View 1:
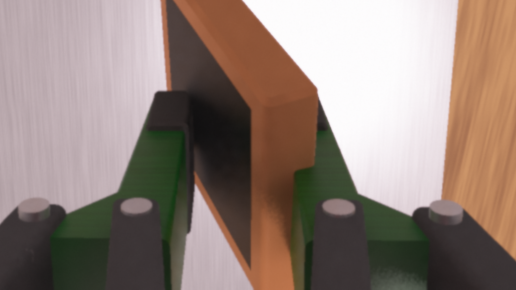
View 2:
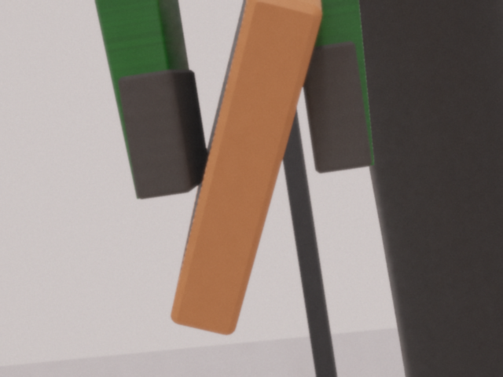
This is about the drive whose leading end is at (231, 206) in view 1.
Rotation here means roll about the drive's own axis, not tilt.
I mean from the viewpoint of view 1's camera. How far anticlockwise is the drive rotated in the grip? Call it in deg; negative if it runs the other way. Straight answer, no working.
24

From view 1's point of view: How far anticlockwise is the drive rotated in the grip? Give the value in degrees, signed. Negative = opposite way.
24

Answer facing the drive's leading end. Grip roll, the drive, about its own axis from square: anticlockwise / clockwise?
clockwise
